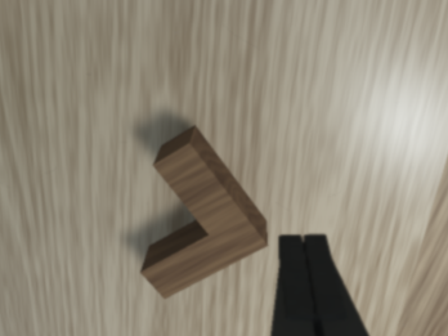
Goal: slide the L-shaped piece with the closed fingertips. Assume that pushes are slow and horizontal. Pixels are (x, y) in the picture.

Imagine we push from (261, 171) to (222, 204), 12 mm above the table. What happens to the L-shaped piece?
It slides along with almost no turn.
